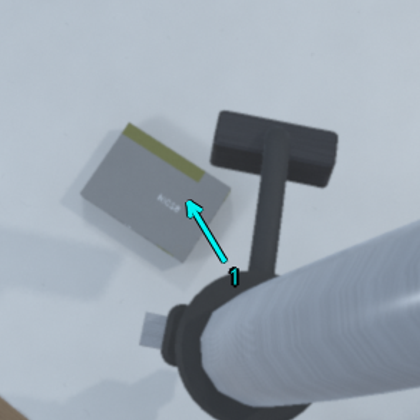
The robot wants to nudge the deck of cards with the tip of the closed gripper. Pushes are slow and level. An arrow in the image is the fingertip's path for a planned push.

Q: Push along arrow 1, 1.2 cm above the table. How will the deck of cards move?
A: It slides, and turns counterclockwise by about 15° (seen from above).
